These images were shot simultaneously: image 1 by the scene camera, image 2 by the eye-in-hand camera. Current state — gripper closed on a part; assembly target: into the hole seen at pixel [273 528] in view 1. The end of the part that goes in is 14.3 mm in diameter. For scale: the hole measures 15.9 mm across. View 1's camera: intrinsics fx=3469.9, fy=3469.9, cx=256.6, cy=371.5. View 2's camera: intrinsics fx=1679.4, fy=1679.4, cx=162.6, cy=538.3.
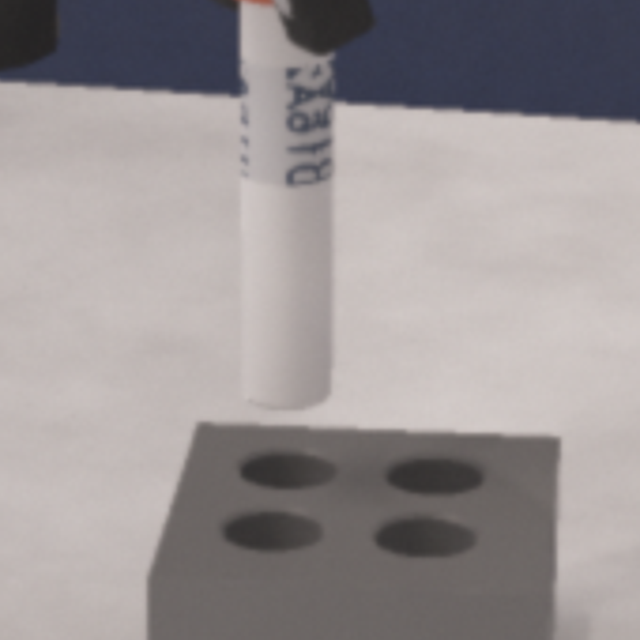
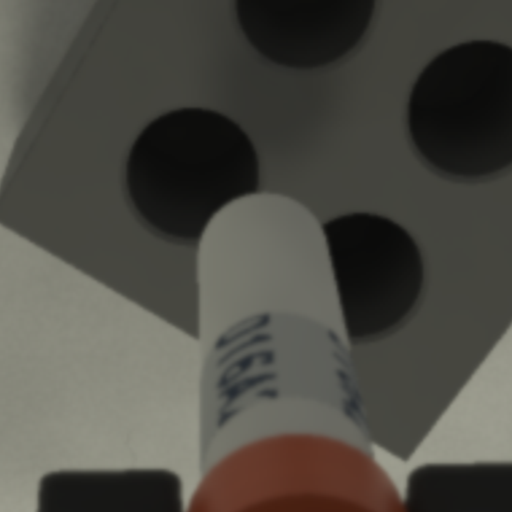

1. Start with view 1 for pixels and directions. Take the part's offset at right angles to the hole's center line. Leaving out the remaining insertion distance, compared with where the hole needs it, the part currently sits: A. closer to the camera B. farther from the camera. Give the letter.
B

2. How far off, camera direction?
15.1 mm too far from the camera.

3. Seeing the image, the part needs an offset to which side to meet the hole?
The left

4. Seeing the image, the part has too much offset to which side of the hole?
The right
